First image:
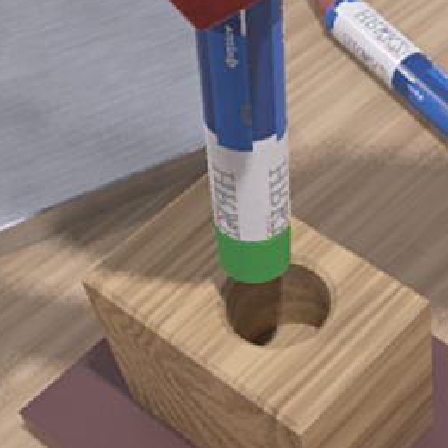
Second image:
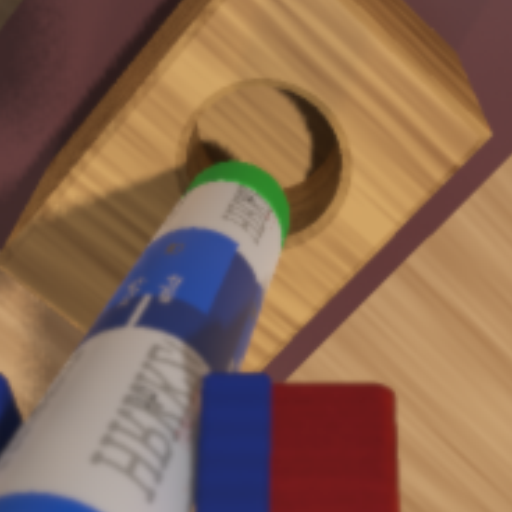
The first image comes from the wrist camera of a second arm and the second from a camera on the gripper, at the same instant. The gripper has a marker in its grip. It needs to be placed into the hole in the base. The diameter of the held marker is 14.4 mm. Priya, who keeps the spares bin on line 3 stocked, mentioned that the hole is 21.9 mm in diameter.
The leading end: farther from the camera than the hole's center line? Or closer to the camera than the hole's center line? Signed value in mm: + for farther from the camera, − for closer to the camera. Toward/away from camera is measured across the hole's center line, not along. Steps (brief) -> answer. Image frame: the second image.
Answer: The second image: leading end at (237, 213), hole at (263, 168)
The first image: leading end at (255, 259), hole at (277, 300)
Let g be the gap along the axis, d the offset away from the second image's camera, and s the offset to the right in the second image
s ≈ -2.9 mm
In the second image it looks 6.2 mm out along the axis: 0.31 g + 0.95 d + 0.03 s = 6.2
In the first image it looks 8.7 mm out along the axis: 0.62 g + 0.24 d - 0.75 s = 8.7
Solving: g = 9.1 mm, d = 3.6 mm
Final answer: 3.6
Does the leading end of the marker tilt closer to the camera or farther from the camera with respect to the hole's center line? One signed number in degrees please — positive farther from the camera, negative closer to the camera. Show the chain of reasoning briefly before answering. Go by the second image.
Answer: If it were straight, the marker would be seen about 20° from end-on
It's seen about 16° from end-on
Its rear end leans 20 - 16 = 4° closer to the camera, so its leading end points farther from the camera
Final answer: 4
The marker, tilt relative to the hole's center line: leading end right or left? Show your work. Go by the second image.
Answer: Leading end at (237, 213)
50 mm back along its center line: (172, 342)
If it were straight, that would be at (213, 387)
The difference has a component of 46.0 px left
At about 10.16 px/mm, that's 46.0 / 10.16 = 4.5 mm
Its rear end leans asin(4.5 / 50) = 5° that way, so its leading end points right
Final answer: right
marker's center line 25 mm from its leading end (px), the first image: (248, 163)
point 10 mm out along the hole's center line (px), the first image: (270, 269)
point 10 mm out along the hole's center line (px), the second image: (261, 192)
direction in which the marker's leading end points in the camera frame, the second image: [0.07, -0.43, 0.90]
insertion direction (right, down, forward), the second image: [-0.01, -0.51, 0.86]
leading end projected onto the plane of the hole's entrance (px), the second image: (240, 190)
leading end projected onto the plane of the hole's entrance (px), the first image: (261, 288)
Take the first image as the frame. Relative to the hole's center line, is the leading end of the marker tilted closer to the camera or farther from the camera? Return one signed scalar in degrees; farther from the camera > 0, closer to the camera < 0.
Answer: -3
